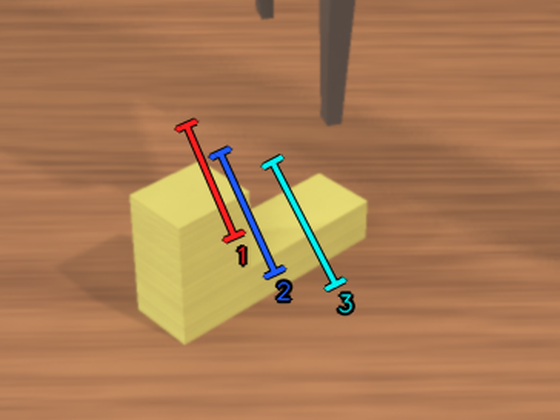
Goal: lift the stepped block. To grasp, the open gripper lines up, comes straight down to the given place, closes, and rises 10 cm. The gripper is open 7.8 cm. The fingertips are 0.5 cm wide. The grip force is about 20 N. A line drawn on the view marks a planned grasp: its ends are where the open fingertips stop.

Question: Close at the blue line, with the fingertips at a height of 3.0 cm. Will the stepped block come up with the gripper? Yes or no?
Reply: No
